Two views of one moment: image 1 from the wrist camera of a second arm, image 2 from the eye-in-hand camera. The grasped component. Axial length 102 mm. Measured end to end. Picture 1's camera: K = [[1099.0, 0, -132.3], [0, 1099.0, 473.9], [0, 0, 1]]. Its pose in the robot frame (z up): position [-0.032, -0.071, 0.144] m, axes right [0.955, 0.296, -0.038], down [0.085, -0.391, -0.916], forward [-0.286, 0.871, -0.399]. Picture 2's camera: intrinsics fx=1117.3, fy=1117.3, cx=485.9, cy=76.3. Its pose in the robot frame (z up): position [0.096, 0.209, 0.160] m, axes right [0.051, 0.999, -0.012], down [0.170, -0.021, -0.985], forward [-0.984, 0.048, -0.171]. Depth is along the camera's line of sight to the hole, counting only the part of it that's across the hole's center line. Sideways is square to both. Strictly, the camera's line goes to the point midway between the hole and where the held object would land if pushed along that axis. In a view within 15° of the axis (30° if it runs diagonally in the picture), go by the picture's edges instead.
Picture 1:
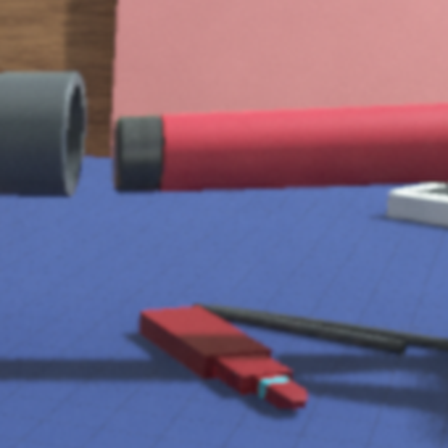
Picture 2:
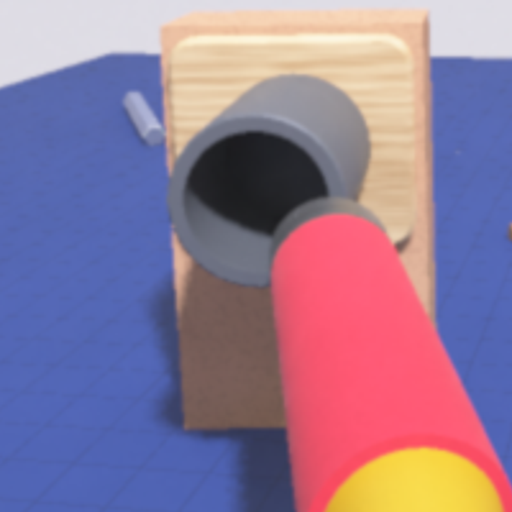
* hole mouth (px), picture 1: (75, 136)
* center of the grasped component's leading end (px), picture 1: (114, 155)
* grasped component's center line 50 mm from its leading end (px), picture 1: (343, 147)
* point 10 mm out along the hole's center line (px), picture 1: (121, 136)
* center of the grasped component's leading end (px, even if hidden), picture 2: (330, 254)
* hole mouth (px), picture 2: (256, 202)
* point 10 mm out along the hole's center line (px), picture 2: (242, 222)
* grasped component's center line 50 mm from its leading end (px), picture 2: (374, 408)
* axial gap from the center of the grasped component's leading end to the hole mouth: 7 mm
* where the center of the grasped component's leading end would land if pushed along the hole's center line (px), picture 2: (336, 238)
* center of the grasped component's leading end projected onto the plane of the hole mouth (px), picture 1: (83, 155)
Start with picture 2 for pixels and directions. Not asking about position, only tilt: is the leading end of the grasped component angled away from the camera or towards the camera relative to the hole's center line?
away
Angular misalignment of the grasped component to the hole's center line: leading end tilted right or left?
left
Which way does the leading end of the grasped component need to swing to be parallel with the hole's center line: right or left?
right
